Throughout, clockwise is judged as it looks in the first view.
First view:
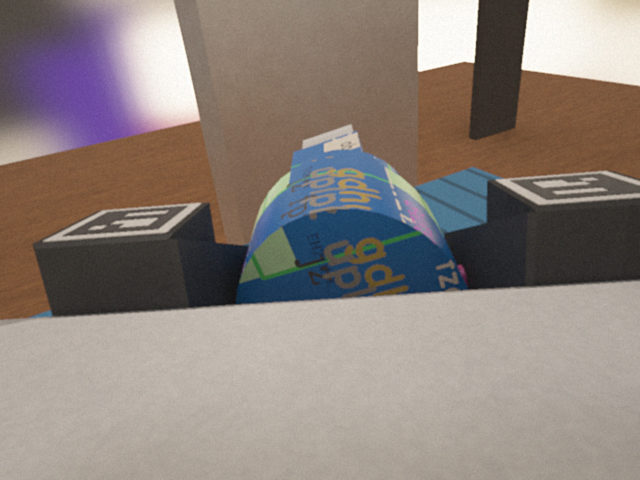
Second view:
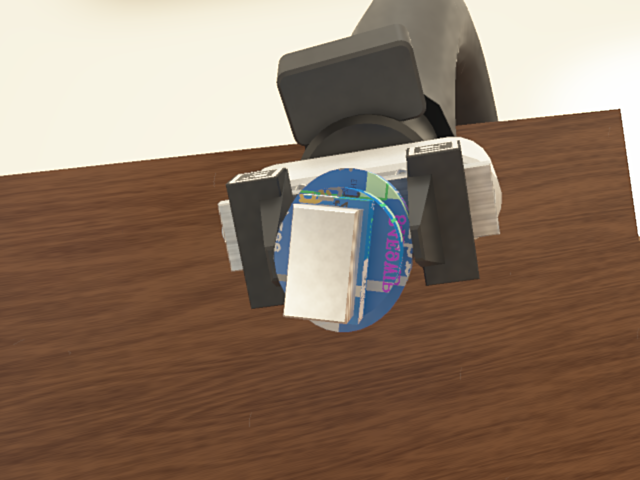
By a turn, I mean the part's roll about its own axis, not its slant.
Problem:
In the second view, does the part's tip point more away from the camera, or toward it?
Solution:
Toward

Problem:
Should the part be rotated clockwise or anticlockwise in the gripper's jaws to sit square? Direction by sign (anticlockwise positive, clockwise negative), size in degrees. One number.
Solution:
-14

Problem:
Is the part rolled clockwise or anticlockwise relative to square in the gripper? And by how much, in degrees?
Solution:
Anticlockwise, 14 degrees
